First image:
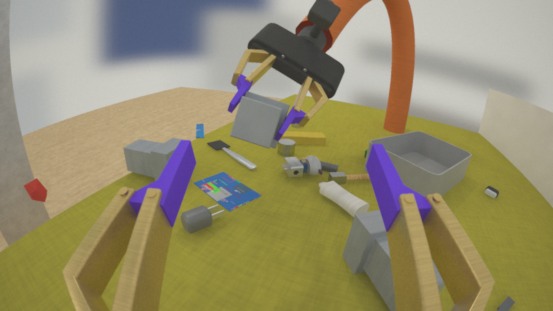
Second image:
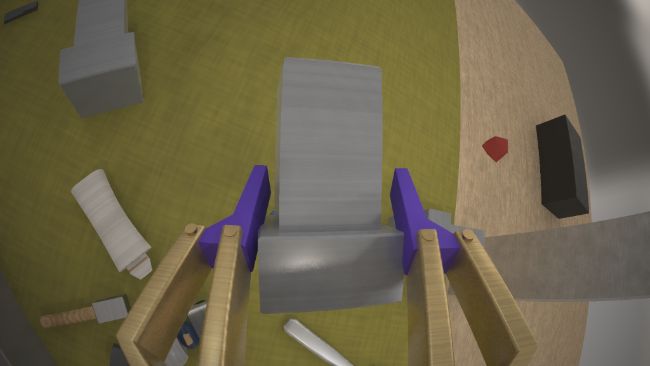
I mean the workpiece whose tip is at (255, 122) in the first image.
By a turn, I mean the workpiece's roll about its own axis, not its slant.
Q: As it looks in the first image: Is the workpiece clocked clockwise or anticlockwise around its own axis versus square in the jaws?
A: Anticlockwise
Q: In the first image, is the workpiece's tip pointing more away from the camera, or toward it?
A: Toward
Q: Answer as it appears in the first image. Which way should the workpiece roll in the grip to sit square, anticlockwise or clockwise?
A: Clockwise
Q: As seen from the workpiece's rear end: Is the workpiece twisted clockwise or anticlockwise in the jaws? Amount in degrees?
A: Clockwise, 13.4 degrees
